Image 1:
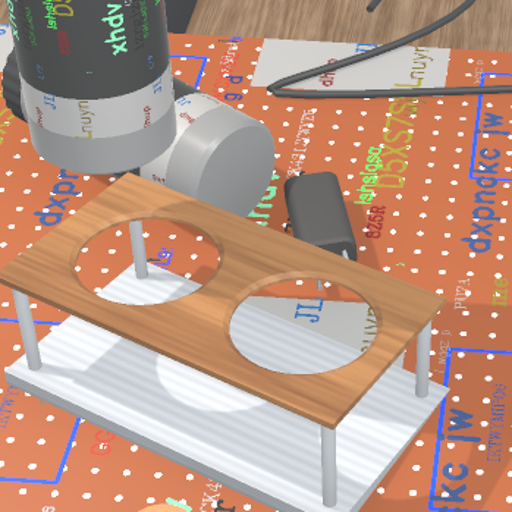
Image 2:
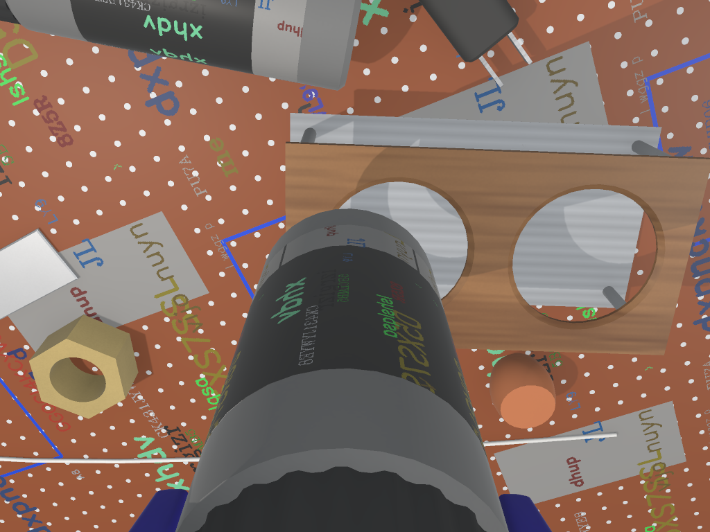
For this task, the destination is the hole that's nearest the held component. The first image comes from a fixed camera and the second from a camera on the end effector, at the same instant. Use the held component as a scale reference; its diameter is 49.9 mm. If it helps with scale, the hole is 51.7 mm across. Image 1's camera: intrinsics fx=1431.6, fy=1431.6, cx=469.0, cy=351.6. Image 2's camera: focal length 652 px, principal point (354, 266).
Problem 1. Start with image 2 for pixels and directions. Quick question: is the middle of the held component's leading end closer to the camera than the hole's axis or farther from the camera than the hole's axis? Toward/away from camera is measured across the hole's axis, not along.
closer
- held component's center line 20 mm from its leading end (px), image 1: (98, 87)
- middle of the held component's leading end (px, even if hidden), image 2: (347, 288)
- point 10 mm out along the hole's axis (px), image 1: (144, 234)
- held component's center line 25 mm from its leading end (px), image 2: (346, 328)
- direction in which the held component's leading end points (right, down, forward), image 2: [0.00, -0.38, 0.93]
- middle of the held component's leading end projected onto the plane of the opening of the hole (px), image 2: (348, 238)

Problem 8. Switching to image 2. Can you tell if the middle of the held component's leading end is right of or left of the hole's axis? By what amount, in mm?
16.3 mm left
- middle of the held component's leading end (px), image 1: (105, 136)

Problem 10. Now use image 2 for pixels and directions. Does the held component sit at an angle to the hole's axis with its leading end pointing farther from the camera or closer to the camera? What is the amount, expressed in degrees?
0 deg
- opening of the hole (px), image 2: (396, 253)
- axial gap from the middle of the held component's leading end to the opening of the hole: 42.9 mm
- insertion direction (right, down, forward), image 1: [-0.05, 0.74, 0.67]
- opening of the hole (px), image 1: (147, 256)
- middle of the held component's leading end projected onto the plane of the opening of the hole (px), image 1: (119, 233)
